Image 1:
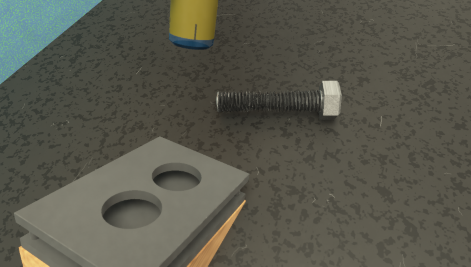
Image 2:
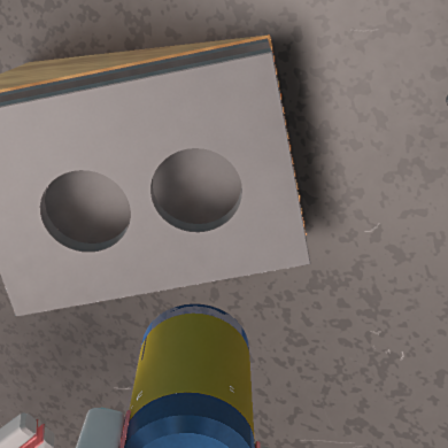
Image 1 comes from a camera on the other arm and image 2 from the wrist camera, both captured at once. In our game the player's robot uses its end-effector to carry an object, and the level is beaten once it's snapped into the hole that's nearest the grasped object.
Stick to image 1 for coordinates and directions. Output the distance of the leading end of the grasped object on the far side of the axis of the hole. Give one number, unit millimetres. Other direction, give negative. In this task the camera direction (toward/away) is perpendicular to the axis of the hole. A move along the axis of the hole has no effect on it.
2.7
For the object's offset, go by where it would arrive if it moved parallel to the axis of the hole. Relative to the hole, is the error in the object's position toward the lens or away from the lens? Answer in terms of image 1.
Away from the lens
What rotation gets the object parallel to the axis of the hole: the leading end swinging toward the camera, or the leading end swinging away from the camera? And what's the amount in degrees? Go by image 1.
0.0 deg
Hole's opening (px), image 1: (177, 175)
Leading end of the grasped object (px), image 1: (191, 44)
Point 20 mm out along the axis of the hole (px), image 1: (178, 150)
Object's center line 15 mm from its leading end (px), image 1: (193, 16)
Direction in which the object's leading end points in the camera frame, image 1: [-0.15, 0.87, 0.47]
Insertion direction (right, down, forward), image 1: [-0.15, 0.87, 0.47]
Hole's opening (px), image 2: (196, 191)
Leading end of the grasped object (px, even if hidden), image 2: (195, 344)
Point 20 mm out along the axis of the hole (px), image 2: (193, 215)
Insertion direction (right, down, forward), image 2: [0.00, -0.34, 0.94]
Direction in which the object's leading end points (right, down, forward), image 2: [0.00, -0.34, 0.94]
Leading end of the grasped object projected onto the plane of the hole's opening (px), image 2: (206, 190)
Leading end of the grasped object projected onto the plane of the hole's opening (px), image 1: (180, 173)
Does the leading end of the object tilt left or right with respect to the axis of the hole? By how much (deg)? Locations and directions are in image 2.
0.0 deg
